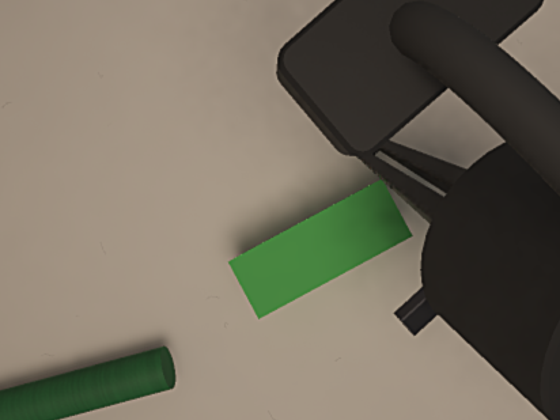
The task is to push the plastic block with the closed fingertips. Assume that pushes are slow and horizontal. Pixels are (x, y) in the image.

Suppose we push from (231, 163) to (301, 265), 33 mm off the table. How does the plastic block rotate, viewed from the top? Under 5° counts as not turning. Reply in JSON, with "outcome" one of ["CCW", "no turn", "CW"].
{"outcome": "CCW"}

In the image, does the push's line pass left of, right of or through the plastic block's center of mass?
Left of it

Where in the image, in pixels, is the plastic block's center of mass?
(319, 247)
